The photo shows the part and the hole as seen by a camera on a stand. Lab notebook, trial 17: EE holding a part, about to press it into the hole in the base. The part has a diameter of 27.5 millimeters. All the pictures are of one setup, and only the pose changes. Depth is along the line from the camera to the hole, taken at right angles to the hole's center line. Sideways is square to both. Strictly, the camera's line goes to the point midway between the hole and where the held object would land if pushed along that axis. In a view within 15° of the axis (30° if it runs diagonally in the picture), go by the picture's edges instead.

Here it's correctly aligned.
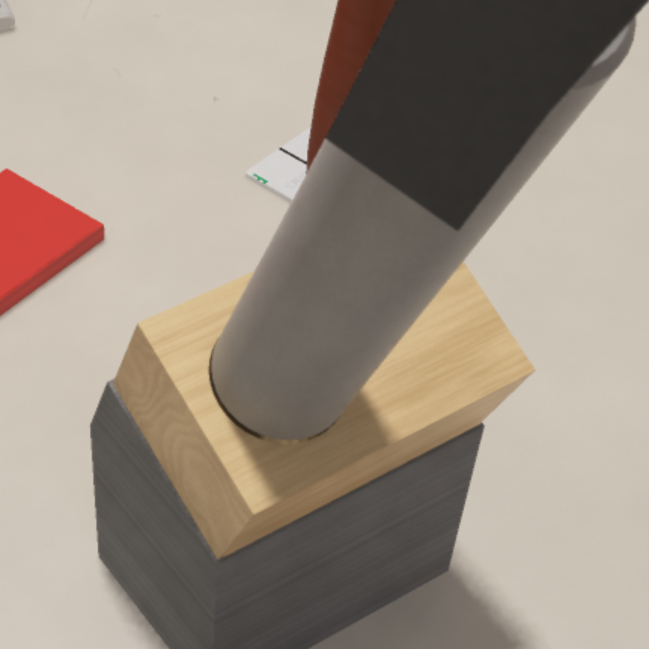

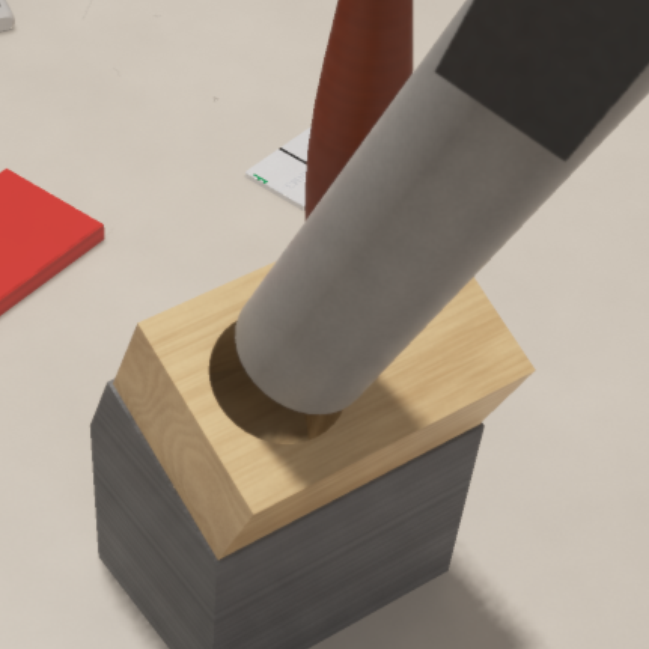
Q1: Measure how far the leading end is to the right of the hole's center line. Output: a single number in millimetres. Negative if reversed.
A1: 0.8
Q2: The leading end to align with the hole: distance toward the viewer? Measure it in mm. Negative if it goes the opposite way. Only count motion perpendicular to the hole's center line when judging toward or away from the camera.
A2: 2.9
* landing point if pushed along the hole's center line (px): [289, 368]
